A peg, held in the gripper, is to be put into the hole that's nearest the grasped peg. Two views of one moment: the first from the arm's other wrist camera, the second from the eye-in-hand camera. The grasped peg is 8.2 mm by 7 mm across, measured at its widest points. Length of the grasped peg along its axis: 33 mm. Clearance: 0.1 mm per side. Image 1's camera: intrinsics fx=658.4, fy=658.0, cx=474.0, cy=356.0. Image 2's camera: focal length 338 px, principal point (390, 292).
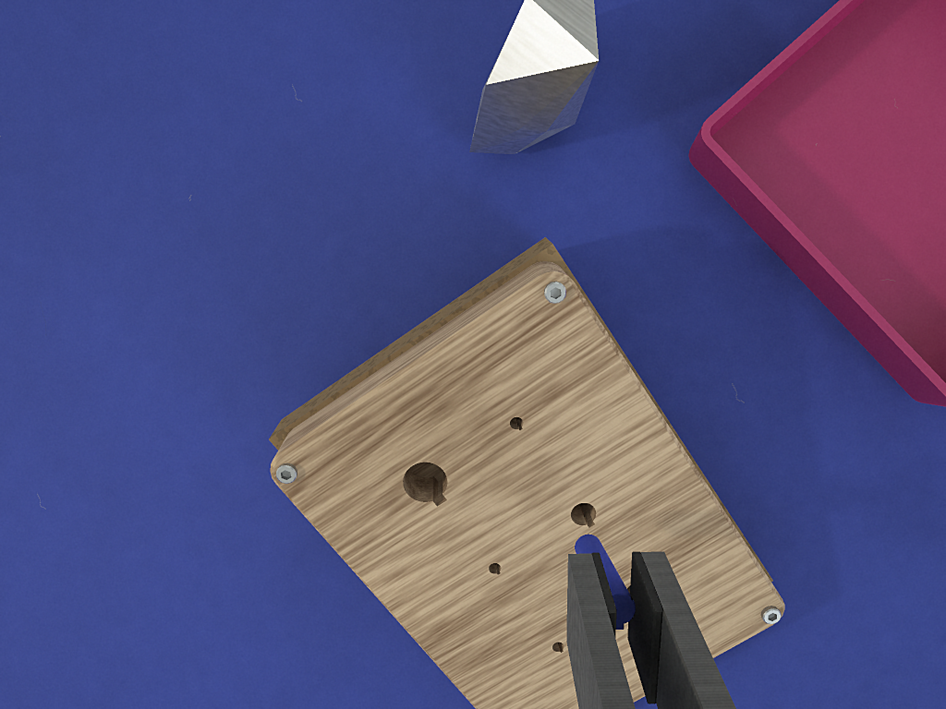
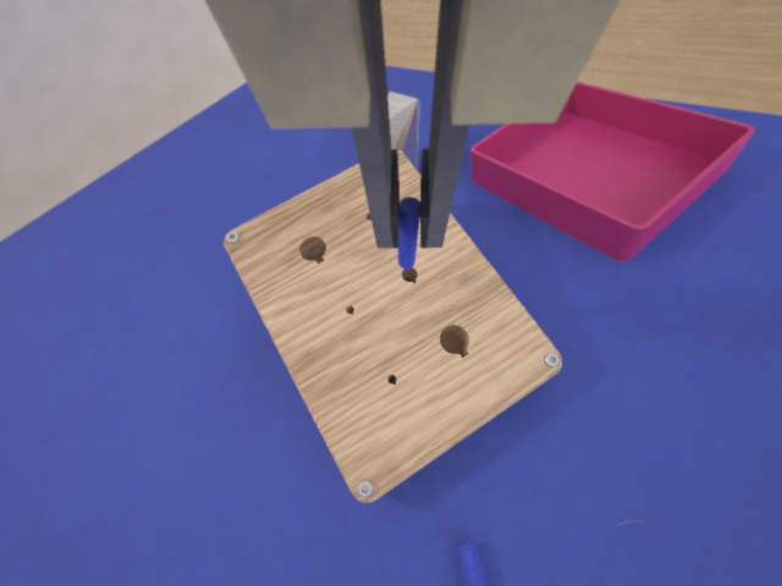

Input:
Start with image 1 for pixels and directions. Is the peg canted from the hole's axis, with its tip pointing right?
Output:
no
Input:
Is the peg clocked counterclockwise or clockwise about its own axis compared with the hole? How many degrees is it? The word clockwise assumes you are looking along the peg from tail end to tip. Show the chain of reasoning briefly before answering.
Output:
Across its tip, its midline runs from (574, 547) to (601, 546)
Matched to the hole, that would run from (576, 554) to (598, 539)
So it's rolled about 33° clockwise
Final answer: clockwise, 33°
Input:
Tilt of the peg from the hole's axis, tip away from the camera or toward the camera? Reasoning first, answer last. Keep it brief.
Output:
If it were straight, the peg would be seen about 35° from end-on
It's seen about 26° from end-on
Its tail end leans 35 - 26 = 9° toward the camera, so its tip points away from the camera
Final answer: away
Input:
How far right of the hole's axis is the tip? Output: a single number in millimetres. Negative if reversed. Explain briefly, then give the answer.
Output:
Tip at (587, 546), hole at (583, 514)
Gap along the axis ≈ 15.3 mm
Pushed straight in, it lands at (577, 515)
Its miss has a component of 6.3 px left
Scale that way ≈ 3.53 px/mm
Offset = 6.3 / 3.53 = 1.8 mm
Final answer: -1.8
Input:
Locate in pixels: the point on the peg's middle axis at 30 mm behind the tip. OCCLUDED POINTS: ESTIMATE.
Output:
(616, 603)
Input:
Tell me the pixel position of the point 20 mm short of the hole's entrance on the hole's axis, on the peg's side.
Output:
(598, 555)
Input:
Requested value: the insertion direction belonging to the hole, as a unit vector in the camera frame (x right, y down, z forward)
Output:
[-0.03, -0.30, 0.95]
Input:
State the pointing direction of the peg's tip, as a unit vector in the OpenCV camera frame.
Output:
[-0.04, -0.13, 0.99]
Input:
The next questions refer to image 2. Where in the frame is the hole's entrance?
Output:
(409, 274)
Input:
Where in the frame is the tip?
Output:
(406, 261)
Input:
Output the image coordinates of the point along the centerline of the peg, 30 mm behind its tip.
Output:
(409, 210)
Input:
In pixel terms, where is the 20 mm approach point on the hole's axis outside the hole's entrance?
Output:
(411, 255)
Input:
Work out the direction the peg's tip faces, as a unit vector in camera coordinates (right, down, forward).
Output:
[0.00, 0.47, 0.88]
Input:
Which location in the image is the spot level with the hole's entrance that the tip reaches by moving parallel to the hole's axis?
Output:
(405, 275)
